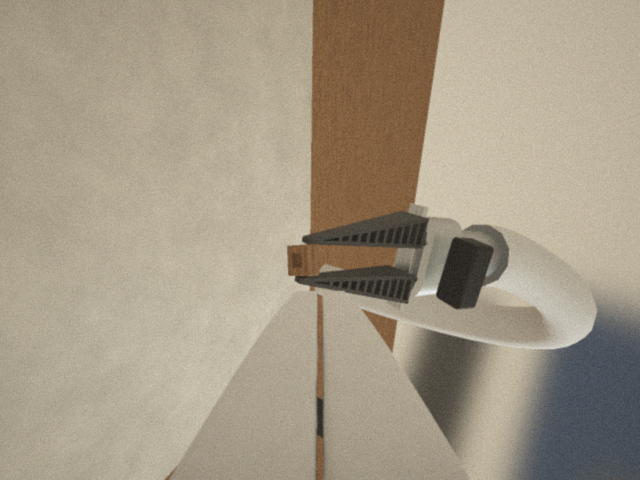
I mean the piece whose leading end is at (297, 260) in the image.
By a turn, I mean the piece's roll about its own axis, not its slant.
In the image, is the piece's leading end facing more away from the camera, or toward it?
Toward
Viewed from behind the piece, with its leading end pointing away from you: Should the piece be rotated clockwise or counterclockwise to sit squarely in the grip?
Counterclockwise
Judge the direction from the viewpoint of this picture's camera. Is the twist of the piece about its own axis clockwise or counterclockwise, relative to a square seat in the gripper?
Counterclockwise
